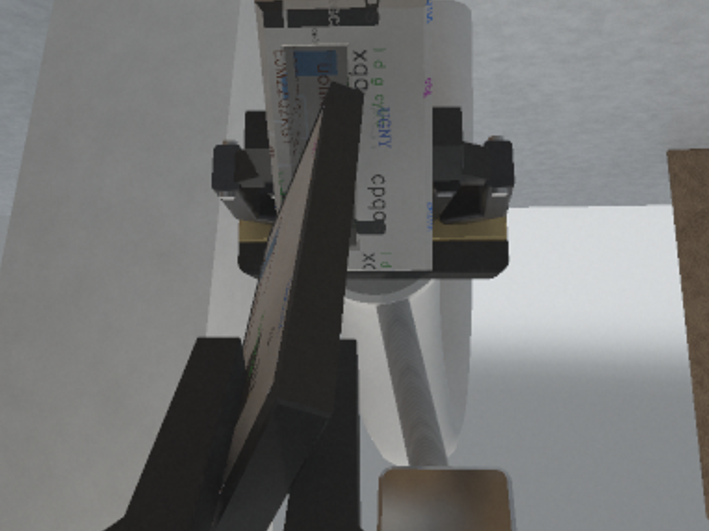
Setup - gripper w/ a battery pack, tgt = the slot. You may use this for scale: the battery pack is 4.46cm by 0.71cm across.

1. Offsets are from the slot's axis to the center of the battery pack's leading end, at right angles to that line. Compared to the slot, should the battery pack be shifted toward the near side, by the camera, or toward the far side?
Toward the near side, 1.7 mm.
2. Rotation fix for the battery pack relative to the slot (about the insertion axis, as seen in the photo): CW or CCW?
CCW
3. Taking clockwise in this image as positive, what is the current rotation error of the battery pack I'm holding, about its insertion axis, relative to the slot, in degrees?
+22.9°
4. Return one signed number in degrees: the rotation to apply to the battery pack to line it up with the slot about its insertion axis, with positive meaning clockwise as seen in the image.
-22.9
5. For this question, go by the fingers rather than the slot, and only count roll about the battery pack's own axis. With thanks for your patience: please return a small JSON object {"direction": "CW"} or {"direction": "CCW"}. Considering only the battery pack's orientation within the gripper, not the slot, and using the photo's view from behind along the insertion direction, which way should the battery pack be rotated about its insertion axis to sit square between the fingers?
{"direction": "CCW"}
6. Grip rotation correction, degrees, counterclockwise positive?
+22.9°
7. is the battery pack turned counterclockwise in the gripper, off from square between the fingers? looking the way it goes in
no
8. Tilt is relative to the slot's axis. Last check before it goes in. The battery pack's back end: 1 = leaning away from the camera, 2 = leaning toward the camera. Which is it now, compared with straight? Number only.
1
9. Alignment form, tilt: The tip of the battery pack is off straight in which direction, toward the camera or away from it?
The tip is off straight by 5.9° toward the camera.
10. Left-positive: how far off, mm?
1.5 mm
